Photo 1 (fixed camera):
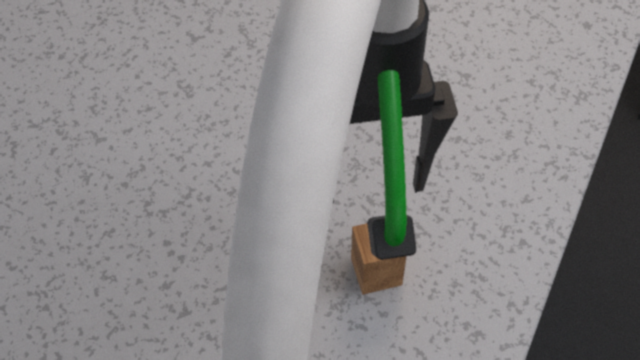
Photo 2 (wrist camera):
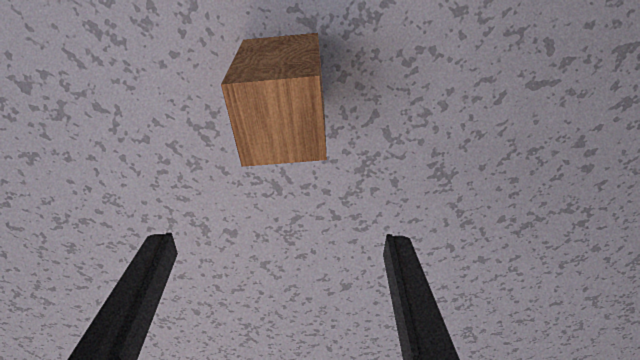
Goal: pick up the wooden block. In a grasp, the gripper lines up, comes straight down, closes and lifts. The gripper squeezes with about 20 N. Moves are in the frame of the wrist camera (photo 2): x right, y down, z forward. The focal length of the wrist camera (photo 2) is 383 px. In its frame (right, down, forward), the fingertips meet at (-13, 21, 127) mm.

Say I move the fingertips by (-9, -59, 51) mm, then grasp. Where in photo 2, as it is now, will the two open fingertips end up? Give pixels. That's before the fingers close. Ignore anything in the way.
(197, 97) and (347, 100)

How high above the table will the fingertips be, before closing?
40 mm

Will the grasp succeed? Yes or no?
Yes

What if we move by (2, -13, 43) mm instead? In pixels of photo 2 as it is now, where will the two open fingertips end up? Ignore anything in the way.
(216, 196) and (372, 198)
